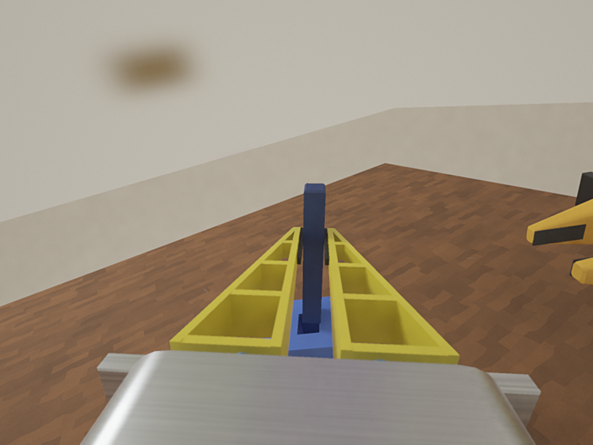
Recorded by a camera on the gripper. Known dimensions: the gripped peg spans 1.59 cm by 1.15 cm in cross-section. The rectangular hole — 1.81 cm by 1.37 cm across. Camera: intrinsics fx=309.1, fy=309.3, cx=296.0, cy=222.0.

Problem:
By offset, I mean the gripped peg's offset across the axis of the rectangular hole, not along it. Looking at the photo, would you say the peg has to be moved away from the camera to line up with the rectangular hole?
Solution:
No

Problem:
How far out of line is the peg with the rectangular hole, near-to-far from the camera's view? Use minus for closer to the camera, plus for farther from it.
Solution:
+4.0 mm

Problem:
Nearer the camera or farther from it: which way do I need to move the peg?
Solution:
Nearer the camera.

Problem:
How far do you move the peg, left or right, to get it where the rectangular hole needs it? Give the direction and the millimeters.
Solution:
2.8 mm left

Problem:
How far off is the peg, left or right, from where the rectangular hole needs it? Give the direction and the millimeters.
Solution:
2.8 mm right

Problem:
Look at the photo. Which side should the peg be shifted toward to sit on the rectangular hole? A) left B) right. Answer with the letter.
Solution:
A

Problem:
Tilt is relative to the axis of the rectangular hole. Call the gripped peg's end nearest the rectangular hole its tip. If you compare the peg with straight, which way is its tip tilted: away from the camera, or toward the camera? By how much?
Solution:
Toward the camera, 1.5 degrees

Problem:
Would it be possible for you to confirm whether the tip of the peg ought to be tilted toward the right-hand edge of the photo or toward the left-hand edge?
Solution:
It ought to be tilted toward the right-hand edge.

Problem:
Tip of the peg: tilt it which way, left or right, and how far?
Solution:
11.1° to the right
